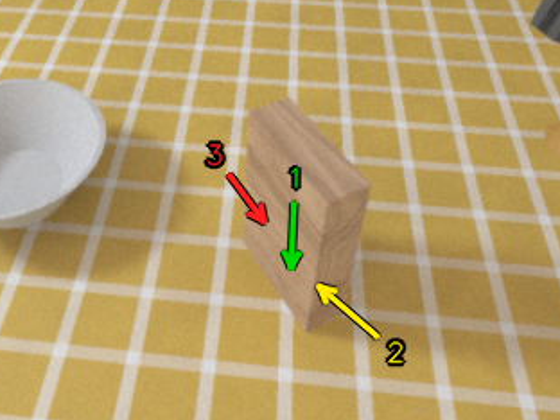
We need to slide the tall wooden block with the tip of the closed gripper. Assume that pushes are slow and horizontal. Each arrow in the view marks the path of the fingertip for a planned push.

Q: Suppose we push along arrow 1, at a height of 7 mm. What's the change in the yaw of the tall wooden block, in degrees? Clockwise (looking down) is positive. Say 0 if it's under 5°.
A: -18
